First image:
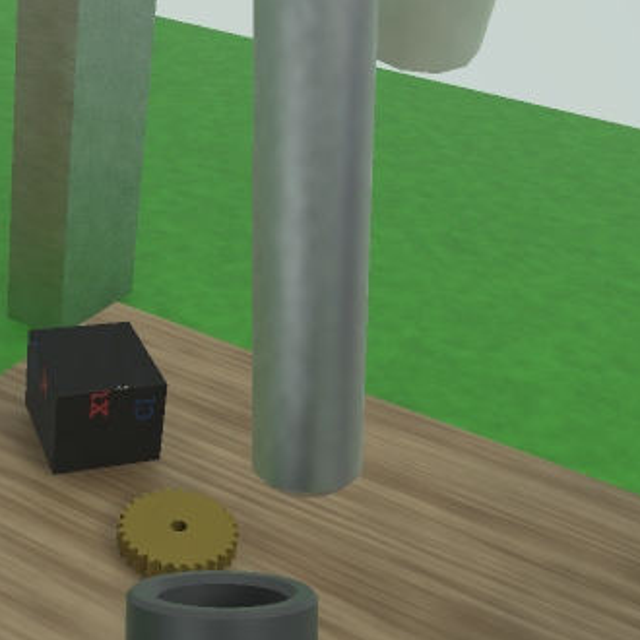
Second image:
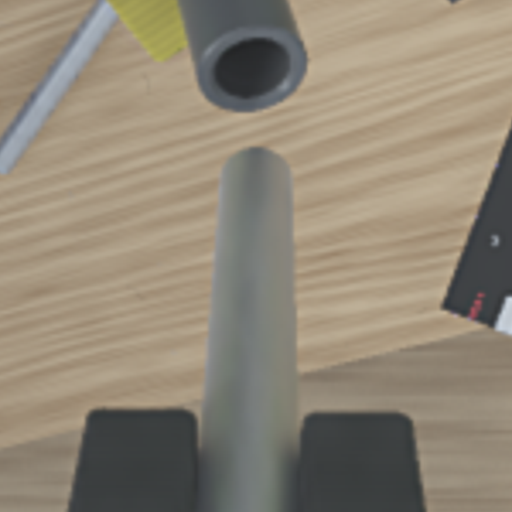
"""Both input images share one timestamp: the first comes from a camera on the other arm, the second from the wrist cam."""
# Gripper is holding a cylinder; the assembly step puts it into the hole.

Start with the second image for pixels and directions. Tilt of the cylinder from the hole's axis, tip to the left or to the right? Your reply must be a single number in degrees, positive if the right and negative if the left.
7
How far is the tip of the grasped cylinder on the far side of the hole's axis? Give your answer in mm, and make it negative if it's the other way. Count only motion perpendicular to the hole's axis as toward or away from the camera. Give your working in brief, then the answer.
The second image: tip at (256, 176), hole at (253, 71)
The first image: tip at (306, 476), hole at (222, 589)
Let g be the gap along the axis, d the offset away from the second image's camera, and s the offset to the right in the second image
s ≈ -3.1 mm
In the second image it looks 12.2 mm out along the axis: 0.66 g + 0.75 d + 0.01 s = 12.2
In the first image it looks 8.7 mm out along the axis: 0.98 g + 0.2 d + 0.08 s = 8.7
Solving: g = 7.1 mm, d = 10.1 mm
Answer: 10.1
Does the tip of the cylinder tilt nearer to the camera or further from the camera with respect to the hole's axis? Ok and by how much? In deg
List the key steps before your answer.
If it were straight, the cylinder would be seen about 45° from end-on
It's seen about 25° from end-on
Its back end leans 45 - 25 = 20° nearer to the camera, so its tip points further from the camera
Answer: Further, 20°
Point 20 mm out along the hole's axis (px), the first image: (226, 310)
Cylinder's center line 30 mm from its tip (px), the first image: (313, 103)
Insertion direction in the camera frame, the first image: [-0.01, 0.99, -0.11]
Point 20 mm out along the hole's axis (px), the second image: (287, 187)
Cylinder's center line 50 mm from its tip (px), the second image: (250, 418)
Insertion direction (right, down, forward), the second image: [-0.22, -0.58, 0.78]
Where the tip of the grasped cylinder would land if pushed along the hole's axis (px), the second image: (245, 137)
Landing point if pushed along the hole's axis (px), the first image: (305, 566)
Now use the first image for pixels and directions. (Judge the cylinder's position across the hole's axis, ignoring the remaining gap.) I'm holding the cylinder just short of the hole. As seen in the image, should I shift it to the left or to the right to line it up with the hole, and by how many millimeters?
To the left, 6.3 mm
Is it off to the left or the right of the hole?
right
